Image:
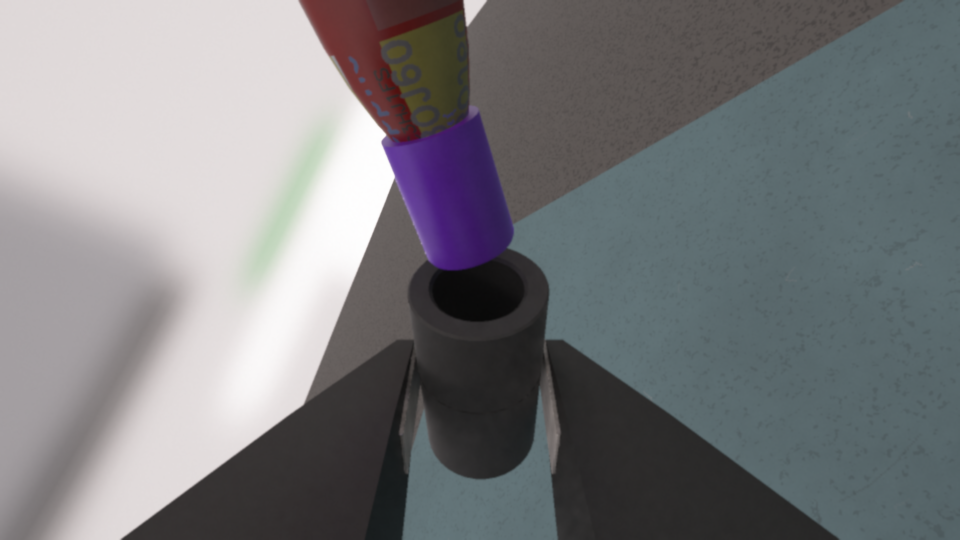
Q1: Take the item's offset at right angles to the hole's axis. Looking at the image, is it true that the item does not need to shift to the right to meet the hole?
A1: No
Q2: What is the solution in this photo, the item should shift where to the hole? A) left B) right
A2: B
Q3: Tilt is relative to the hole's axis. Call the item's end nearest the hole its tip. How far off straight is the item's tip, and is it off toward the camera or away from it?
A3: 9°, toward the camera
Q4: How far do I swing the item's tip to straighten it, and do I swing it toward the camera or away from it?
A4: 9°, away from the camera
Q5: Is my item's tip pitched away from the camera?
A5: No.
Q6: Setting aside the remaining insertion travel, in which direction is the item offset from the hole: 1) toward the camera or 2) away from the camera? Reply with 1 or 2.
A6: 2
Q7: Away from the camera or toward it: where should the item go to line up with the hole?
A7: Toward it
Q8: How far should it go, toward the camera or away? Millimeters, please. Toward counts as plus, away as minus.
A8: +5 mm
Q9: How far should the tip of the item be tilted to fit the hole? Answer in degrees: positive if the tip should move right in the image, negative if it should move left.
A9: -16°
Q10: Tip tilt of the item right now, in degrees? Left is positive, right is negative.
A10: -16°
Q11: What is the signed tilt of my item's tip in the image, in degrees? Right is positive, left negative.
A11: 16°
